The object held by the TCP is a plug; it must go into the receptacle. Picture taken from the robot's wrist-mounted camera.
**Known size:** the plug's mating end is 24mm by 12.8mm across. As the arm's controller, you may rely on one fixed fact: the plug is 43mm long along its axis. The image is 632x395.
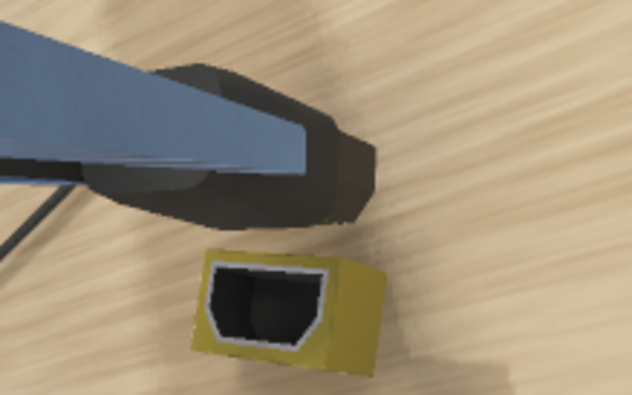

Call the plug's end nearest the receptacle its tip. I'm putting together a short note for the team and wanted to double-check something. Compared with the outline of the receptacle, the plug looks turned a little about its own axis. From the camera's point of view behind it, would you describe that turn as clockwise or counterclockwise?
Counterclockwise

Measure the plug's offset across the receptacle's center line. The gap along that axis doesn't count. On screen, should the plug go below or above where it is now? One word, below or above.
below

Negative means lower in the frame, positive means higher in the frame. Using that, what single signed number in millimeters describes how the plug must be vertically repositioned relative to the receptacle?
-23 mm

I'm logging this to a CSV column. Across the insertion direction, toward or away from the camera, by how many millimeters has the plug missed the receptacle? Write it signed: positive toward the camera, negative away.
10
